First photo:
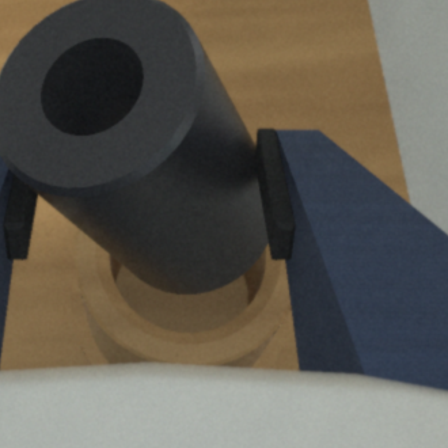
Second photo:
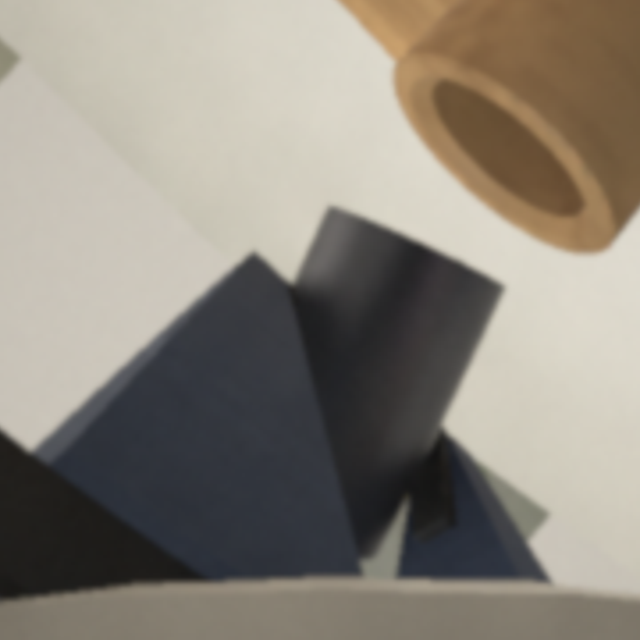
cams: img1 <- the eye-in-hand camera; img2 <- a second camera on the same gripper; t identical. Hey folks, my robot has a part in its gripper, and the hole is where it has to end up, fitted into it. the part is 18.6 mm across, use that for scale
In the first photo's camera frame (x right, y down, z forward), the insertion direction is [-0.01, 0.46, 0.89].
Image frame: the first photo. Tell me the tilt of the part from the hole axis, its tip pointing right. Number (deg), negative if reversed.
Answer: 19
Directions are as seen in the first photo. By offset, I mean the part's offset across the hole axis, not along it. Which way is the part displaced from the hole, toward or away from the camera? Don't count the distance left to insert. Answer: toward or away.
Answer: away
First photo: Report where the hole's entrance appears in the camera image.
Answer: (188, 249)
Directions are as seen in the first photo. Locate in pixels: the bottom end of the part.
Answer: (192, 209)
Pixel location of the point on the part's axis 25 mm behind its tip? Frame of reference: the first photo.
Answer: (108, 106)
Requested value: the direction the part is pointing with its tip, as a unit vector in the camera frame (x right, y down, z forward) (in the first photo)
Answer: [0.32, 0.45, 0.83]
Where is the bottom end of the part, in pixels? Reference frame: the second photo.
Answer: (417, 246)
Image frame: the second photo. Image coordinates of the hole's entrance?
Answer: (497, 161)
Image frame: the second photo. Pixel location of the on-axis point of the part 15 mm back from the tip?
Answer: (350, 390)
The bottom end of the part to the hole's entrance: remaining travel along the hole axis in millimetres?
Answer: 11 mm
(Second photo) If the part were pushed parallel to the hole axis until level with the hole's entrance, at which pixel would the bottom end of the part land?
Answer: (492, 161)
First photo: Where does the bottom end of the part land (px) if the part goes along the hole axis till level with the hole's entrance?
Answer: (187, 241)
